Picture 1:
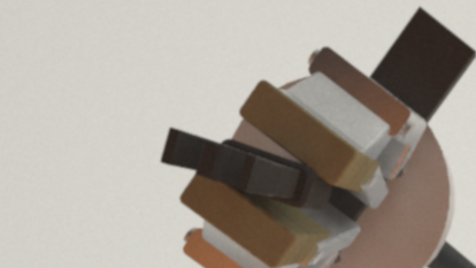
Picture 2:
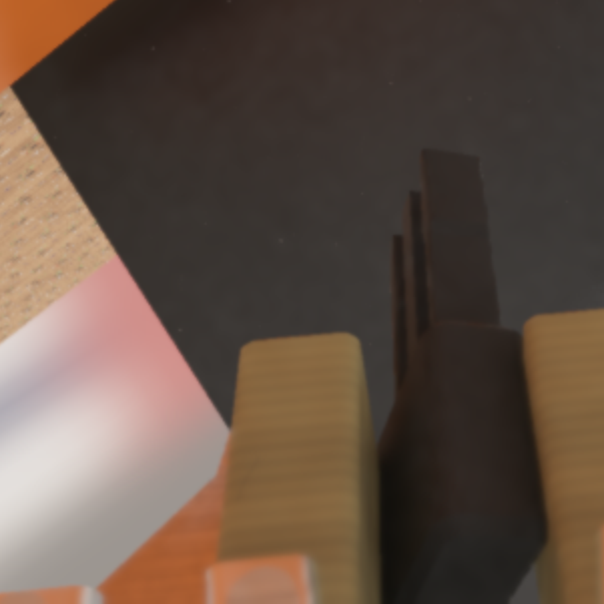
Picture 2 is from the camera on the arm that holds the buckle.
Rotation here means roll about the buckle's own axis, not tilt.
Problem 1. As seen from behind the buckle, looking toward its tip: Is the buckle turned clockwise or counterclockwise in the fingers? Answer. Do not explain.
clockwise
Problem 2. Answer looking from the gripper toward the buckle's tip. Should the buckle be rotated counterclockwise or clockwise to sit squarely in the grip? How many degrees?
counterclockwise, 18°
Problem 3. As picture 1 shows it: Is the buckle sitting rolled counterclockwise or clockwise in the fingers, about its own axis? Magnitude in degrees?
counterclockwise, 18°
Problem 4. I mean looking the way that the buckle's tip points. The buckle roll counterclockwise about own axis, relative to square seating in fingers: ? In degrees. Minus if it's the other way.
-18
